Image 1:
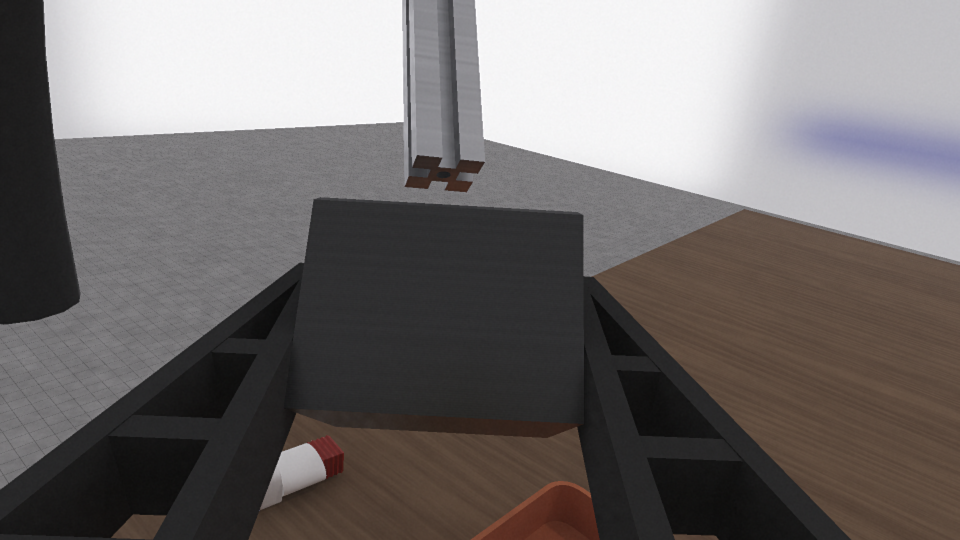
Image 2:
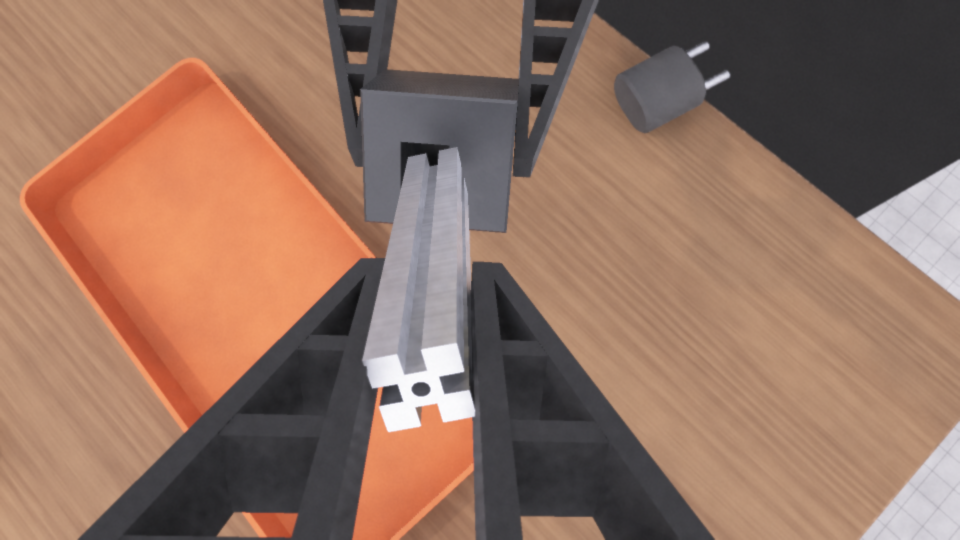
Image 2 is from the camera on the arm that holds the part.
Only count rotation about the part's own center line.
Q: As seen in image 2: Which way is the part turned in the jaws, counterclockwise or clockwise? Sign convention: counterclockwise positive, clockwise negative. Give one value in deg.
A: 15

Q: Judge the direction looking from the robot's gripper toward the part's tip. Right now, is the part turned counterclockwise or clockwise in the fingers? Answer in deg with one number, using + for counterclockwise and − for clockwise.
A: 15

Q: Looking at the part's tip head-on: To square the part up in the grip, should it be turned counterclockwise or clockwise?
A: Counterclockwise
